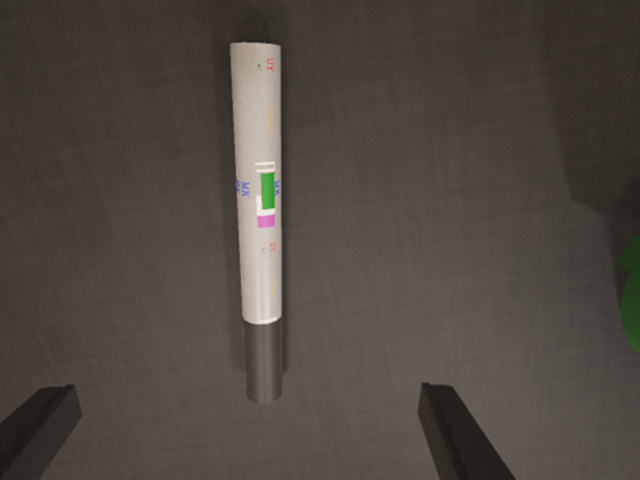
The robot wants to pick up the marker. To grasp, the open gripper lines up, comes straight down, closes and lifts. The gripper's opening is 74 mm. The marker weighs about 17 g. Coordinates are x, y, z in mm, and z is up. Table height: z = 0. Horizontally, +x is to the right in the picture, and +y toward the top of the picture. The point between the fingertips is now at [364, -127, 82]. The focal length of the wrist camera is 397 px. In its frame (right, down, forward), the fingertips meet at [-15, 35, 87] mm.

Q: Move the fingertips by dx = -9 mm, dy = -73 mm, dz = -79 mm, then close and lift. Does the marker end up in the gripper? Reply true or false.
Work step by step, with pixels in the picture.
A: Open fingertips: [185, 399] and [343, 398]
Their height above the table: 3 mm
Way in: clear.
Between the pads: nothing. They close 5 mm to the side of it.
Answer: false

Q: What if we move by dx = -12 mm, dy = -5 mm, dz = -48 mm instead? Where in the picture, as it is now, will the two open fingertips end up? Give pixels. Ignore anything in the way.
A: [124, 304] and [346, 305]
